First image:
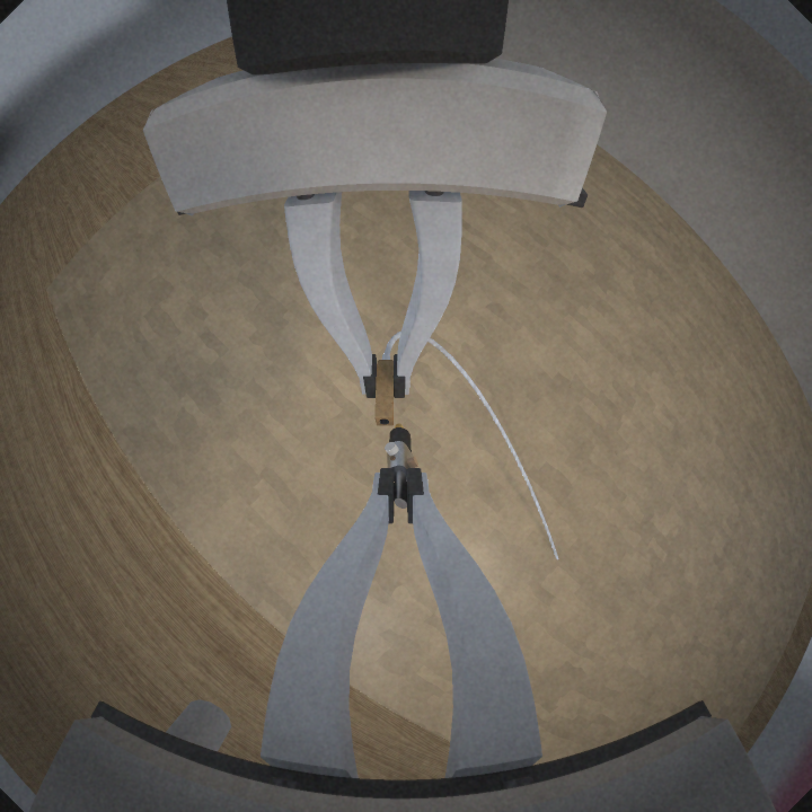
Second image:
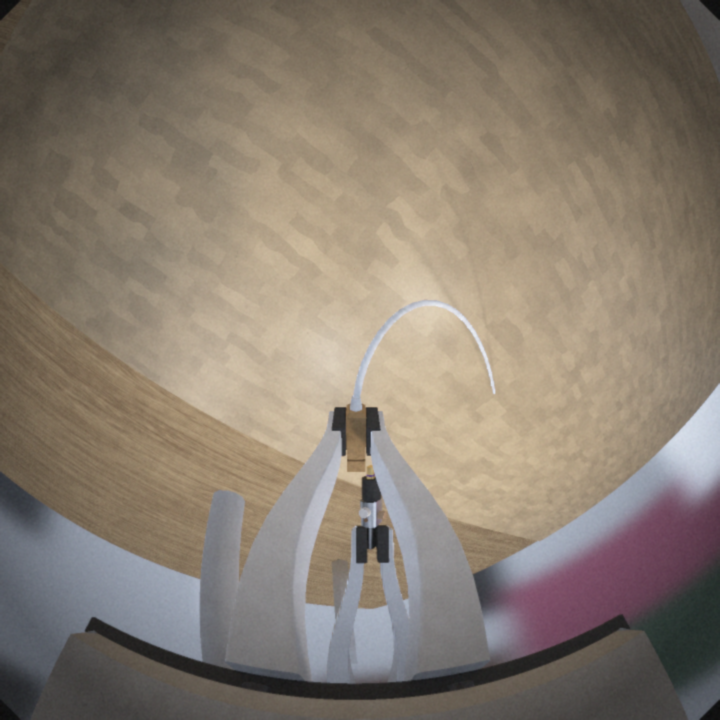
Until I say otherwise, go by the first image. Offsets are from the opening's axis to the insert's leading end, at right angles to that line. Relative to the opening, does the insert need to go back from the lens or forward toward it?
Forward toward the lens, 2 mm.
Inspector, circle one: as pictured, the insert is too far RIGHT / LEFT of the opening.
Right
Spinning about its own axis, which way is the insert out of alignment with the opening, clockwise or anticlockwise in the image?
It's out anticlockwise.
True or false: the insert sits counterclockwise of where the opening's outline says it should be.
True.
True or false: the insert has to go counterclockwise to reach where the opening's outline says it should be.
False.
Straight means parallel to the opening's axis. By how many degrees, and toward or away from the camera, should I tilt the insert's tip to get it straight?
29 degrees, toward the camera.
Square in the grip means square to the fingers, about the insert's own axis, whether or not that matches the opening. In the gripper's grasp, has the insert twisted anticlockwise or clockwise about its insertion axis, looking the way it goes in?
Anticlockwise
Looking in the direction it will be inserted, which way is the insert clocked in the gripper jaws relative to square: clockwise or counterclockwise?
Counterclockwise
